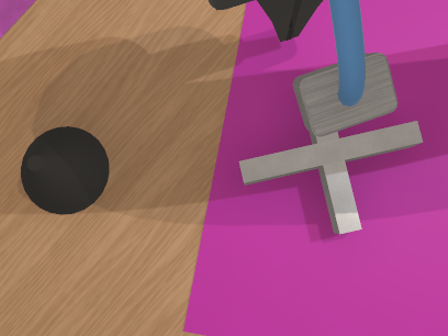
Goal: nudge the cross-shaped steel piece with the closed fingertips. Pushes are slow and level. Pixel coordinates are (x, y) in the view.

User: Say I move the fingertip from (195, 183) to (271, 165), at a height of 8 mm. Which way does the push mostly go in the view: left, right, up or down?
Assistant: right

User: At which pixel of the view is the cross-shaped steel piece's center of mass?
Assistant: (328, 153)

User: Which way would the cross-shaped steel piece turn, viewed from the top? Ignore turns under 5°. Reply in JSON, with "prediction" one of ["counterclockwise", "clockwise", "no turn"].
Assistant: {"prediction": "no turn"}
